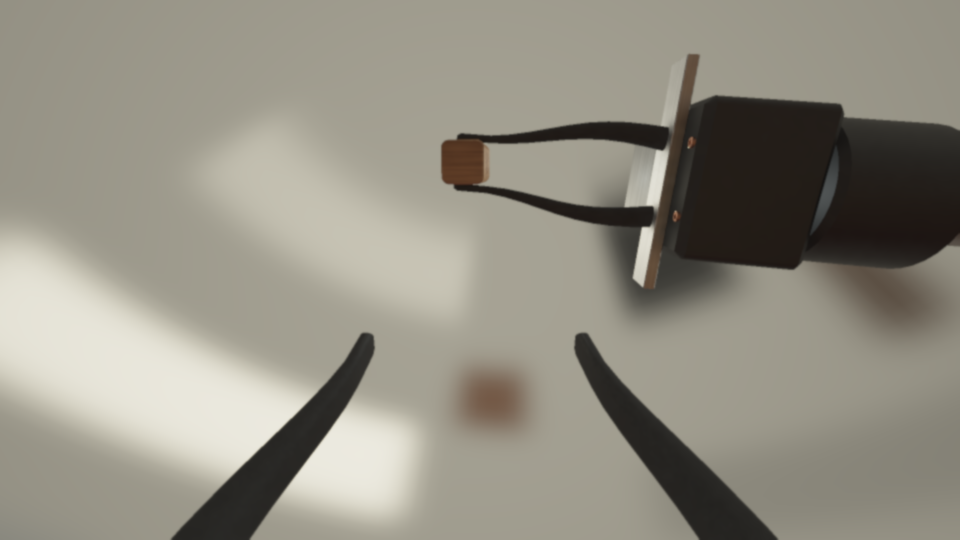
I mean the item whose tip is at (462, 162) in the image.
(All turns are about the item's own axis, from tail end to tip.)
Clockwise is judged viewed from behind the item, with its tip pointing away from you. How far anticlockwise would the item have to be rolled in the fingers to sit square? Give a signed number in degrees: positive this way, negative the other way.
5
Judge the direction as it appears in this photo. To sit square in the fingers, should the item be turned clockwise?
Yes
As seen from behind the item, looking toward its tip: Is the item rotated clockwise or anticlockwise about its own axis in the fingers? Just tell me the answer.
Clockwise
